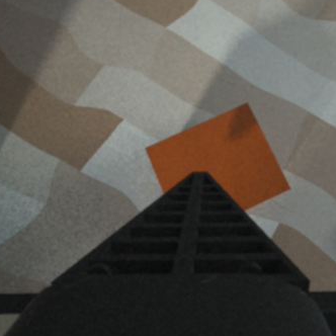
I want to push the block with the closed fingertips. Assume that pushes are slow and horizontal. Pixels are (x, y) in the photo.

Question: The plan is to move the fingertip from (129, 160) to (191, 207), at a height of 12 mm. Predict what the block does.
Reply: It slides, and turns counterclockwise by about 20° (seen from above).
